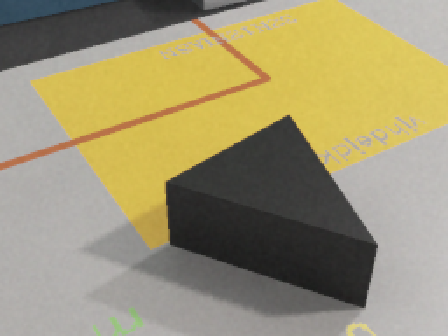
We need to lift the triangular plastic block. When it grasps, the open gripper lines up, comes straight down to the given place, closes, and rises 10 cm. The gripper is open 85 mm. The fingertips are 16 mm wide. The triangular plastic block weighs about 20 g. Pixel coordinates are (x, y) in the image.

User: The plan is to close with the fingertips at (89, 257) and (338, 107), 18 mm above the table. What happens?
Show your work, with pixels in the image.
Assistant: Way in: clear.
The fingers overlap it by 3 mm from their tips.
Width at the pads: 42 mm
Once gripped, the pads press on it head-on.
Weight: about 20 g
Center of mass: (272, 207), 11 mm horizontally from the middle of where it's gripped
The pads can hold that.
Answer: It's held firmly, and lifts cleanly.
